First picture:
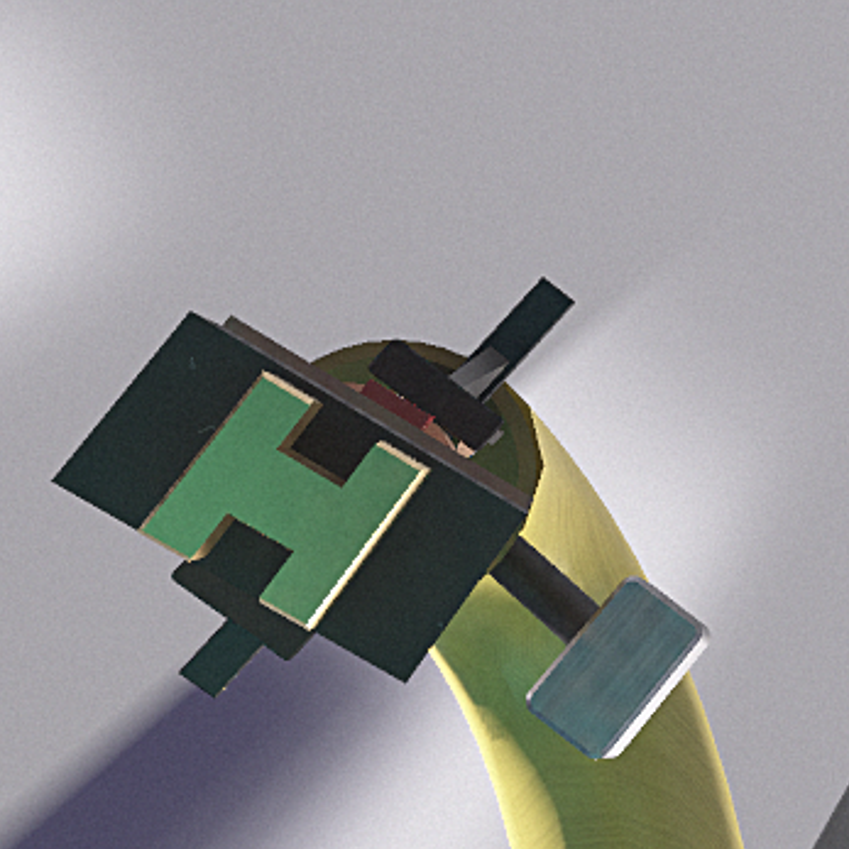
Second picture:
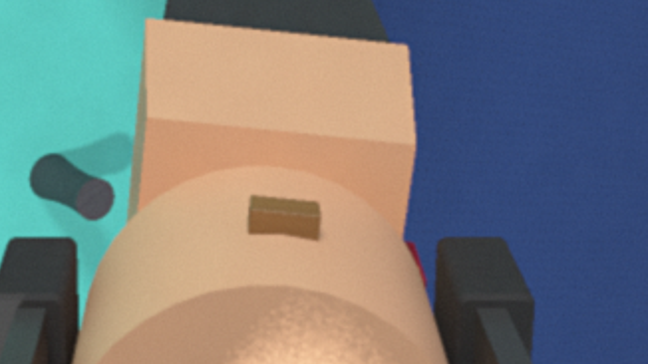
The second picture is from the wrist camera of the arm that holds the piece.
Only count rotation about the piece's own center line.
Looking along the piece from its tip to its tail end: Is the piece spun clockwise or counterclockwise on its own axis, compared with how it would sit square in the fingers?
Counterclockwise
